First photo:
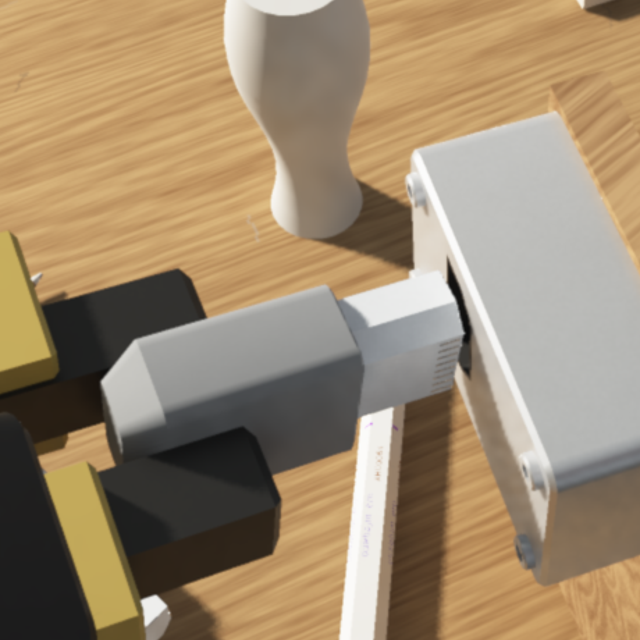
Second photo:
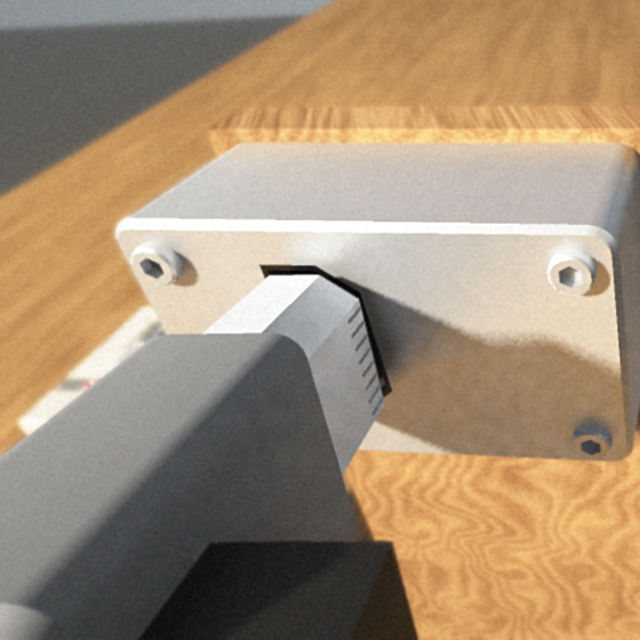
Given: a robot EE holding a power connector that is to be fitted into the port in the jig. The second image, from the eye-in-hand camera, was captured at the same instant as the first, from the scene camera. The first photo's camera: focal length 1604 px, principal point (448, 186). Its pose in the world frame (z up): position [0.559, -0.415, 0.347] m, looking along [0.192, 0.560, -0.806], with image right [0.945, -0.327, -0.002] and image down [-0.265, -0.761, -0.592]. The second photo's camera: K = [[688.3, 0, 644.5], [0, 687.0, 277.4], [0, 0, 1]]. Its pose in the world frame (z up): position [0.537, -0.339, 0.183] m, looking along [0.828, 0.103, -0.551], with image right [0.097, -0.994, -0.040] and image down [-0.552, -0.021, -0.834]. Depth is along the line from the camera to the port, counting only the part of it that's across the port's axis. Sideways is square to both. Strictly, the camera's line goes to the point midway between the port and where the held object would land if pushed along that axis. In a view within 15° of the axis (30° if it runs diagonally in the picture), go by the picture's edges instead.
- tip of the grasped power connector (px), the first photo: (445, 336)
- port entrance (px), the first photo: (459, 324)
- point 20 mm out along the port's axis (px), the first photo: (339, 360)
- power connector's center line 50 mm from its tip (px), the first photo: (138, 431)
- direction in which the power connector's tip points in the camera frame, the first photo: [0.91, -0.25, 0.33]
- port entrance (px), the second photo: (333, 342)
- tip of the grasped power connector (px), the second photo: (333, 353)
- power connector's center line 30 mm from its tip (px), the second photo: (189, 537)
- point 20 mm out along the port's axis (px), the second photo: (246, 459)
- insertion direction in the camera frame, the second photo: [0.10, -0.55, 0.83]
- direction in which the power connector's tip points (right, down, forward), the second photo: [0.02, -0.45, 0.90]
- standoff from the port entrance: 3 mm
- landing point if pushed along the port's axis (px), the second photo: (343, 339)
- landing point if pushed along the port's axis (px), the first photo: (462, 330)
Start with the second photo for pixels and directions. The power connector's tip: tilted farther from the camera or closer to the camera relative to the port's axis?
farther
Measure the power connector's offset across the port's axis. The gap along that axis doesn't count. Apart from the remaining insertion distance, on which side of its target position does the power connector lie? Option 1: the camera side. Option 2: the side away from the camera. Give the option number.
1
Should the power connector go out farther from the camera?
Yes
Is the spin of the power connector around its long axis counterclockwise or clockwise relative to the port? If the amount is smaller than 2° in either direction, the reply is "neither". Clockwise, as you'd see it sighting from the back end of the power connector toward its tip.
neither
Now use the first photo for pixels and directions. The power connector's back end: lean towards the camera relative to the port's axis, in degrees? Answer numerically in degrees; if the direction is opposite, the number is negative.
8
